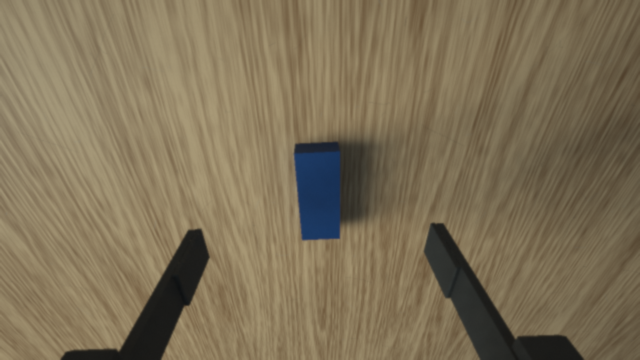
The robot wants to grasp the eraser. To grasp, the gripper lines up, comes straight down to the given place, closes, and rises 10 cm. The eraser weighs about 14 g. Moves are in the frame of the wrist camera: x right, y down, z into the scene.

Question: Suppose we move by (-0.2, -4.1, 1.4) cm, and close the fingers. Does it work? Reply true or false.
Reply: true
